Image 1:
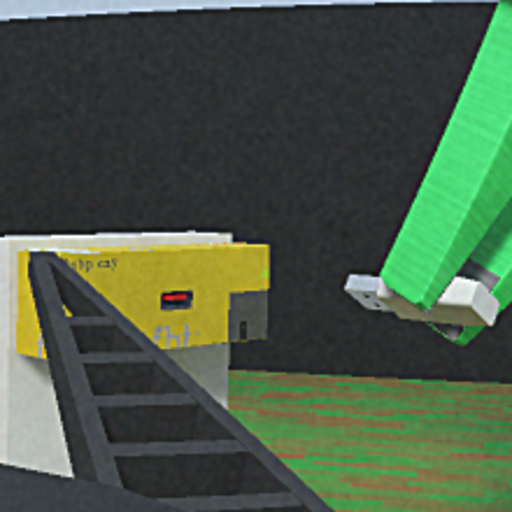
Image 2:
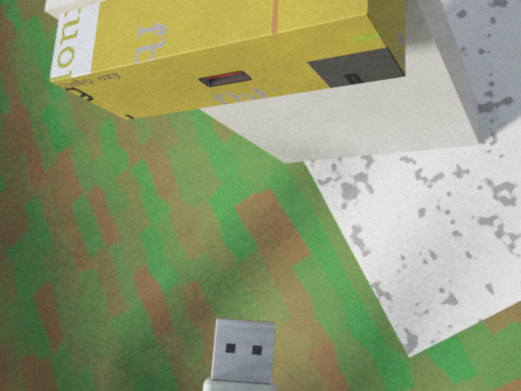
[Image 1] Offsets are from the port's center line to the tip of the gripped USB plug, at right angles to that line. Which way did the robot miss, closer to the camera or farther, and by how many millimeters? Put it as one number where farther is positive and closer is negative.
+13 mm
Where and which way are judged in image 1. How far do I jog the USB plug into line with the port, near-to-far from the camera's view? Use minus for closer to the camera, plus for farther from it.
-13 mm
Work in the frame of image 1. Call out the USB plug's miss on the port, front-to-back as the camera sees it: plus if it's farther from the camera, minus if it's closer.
+13 mm
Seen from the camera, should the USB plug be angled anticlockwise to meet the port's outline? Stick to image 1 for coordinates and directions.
Yes
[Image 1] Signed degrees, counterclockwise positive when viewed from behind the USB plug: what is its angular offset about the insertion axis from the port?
-30
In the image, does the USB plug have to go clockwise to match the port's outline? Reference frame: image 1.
No.
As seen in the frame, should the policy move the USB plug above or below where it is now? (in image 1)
Below
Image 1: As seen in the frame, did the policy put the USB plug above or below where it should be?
Above
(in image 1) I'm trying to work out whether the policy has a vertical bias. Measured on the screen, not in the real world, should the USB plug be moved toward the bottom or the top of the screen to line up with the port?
Bottom
